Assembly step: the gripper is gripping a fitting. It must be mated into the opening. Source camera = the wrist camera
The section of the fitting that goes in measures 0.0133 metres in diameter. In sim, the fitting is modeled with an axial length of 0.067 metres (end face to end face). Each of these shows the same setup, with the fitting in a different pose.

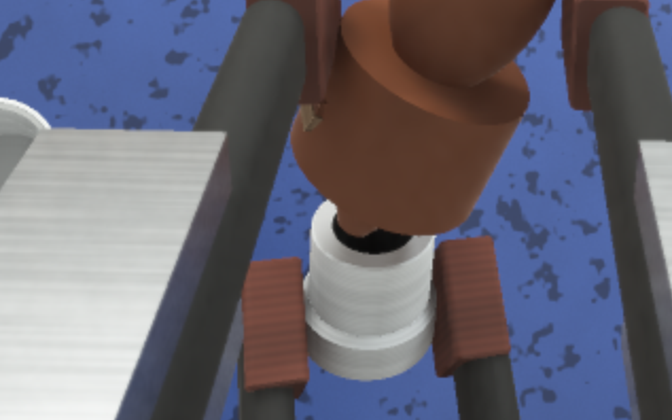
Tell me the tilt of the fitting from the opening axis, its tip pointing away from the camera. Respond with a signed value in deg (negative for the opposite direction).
-1

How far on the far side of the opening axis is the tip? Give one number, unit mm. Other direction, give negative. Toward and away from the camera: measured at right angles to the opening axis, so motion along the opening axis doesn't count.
-4.0

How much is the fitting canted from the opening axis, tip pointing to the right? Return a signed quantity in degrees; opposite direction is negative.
-19

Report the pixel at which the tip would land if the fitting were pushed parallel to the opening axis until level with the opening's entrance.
(352, 240)

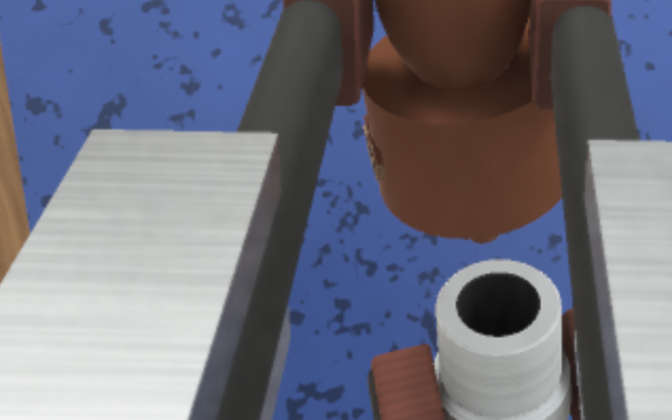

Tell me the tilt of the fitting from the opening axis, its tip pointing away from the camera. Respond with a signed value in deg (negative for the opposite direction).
1

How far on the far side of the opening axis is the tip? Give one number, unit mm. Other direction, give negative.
5.6

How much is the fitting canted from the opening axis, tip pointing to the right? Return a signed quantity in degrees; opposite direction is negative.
4

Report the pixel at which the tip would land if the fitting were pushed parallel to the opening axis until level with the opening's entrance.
(486, 279)

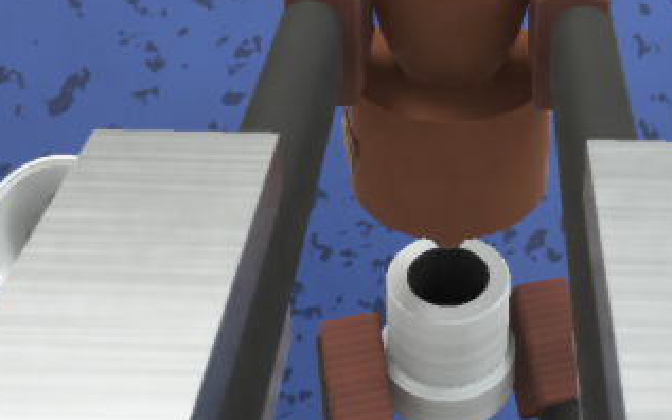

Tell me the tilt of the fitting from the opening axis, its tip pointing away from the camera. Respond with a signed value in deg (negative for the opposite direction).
0

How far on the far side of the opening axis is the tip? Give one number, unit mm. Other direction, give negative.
0.0

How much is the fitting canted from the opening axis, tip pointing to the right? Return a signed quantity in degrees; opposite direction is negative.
0

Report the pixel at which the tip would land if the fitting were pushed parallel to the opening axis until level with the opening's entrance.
(448, 275)

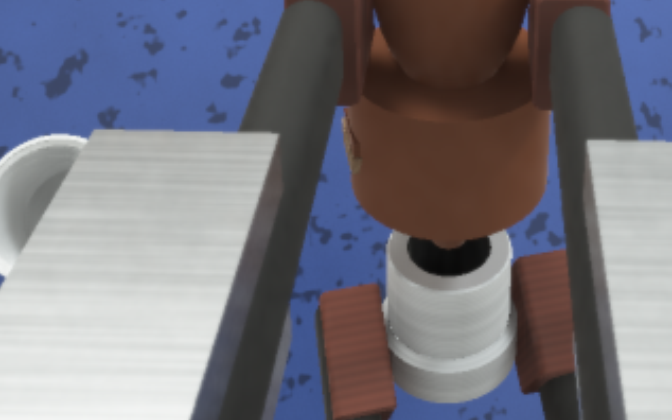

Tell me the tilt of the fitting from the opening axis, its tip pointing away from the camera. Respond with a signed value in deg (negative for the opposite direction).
0

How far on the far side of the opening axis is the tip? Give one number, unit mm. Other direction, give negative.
0.0

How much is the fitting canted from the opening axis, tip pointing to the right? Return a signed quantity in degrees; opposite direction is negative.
0

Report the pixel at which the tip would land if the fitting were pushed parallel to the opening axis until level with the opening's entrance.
(448, 245)

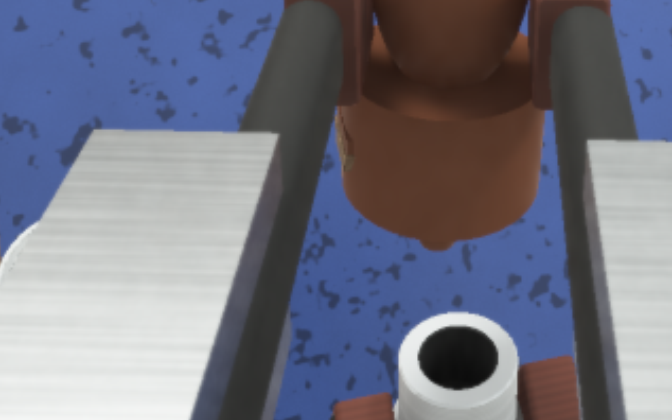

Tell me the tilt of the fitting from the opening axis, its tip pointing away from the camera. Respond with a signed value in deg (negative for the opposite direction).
-1

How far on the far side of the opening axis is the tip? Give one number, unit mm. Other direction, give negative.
0.3

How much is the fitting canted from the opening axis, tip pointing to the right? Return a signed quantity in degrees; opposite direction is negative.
-2

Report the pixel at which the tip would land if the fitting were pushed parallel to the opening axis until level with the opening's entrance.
(436, 355)

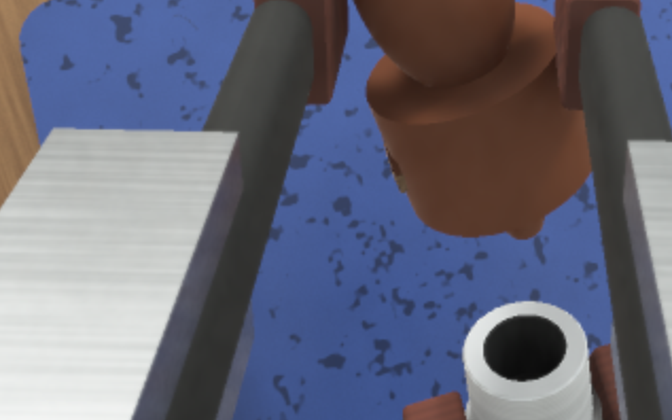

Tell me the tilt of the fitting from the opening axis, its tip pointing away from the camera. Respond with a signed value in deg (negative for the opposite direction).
-1

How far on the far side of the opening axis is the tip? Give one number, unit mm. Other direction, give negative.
5.8

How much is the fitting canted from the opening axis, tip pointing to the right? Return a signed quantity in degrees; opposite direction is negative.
12

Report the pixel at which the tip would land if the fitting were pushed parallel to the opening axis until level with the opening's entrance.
(537, 319)

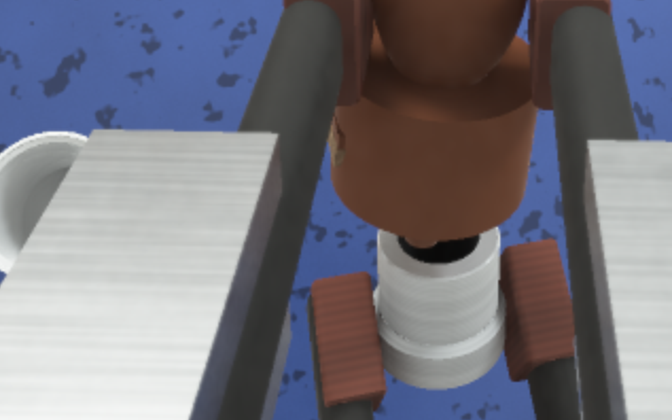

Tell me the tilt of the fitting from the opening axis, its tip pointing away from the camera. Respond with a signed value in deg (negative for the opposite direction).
0

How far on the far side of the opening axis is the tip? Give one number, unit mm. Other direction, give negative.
-3.4

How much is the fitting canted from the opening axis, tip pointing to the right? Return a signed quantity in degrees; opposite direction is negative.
-5

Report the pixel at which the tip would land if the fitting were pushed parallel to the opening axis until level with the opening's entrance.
(421, 248)
